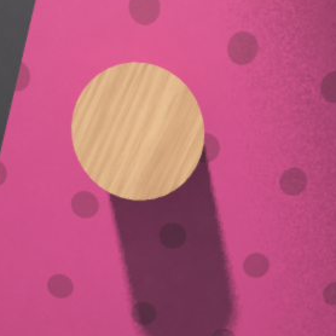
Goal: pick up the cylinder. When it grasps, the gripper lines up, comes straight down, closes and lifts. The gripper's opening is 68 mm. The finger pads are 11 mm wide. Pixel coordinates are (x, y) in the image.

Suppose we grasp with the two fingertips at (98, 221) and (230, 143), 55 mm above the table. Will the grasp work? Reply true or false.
false
